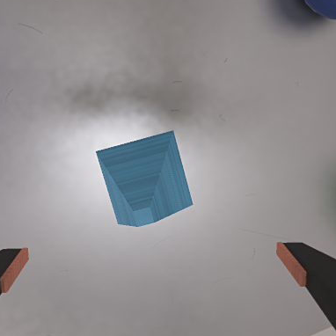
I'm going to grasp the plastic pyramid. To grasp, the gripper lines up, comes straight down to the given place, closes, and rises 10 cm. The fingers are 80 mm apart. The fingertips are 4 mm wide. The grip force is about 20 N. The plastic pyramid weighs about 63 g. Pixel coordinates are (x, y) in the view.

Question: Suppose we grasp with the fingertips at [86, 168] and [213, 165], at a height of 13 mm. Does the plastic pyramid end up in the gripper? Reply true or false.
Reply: true
